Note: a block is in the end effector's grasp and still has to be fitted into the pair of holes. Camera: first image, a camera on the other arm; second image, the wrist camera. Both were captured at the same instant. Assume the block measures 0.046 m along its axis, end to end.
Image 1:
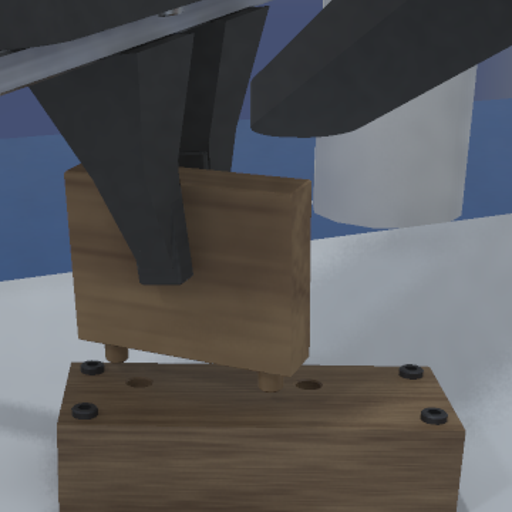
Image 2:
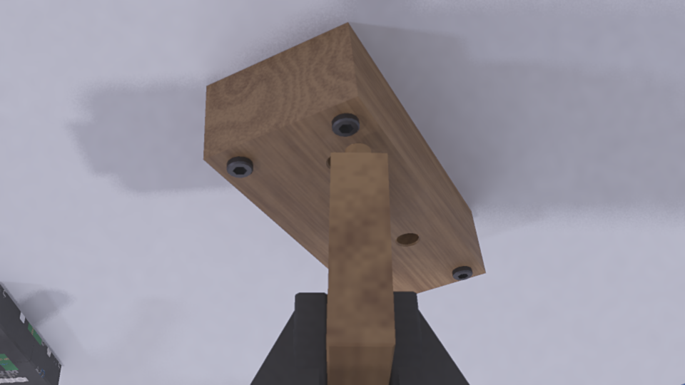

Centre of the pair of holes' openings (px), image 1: (223, 383)
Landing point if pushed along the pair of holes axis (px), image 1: (191, 386)
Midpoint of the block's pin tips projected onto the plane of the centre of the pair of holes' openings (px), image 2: (354, 192)
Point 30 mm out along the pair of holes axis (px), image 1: (227, 255)
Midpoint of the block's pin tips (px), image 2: (356, 204)
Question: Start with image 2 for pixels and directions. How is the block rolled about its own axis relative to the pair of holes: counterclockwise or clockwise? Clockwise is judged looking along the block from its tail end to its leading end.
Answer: Clockwise
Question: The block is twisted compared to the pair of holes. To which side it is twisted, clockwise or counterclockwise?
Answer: Clockwise
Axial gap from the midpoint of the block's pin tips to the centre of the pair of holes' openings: 3.2 mm
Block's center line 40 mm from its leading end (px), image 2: (356, 372)
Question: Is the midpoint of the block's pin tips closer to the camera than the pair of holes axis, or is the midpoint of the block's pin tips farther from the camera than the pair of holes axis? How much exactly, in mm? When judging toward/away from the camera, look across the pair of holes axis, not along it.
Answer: Closer, 6.1 mm
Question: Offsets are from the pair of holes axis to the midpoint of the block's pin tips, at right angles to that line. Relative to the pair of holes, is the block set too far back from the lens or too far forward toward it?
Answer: Too far forward toward the lens, 6.1 mm.
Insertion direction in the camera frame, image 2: [-0.09, -0.81, 0.58]
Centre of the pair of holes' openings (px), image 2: (377, 204)
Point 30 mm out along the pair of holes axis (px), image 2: (393, 320)
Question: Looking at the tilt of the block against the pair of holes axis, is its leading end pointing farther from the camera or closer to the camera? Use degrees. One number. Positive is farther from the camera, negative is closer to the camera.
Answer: 1
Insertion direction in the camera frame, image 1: [0.00, 0.93, 0.37]
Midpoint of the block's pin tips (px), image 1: (191, 373)
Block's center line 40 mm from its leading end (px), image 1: (184, 202)
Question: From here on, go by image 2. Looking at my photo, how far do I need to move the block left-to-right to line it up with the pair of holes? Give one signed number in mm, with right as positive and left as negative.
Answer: +4.9 mm
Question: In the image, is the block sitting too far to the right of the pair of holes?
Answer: No
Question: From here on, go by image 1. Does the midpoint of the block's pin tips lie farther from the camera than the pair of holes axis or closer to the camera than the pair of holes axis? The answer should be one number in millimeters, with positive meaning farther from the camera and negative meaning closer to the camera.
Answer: -2.7
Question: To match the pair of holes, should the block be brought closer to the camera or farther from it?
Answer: Farther
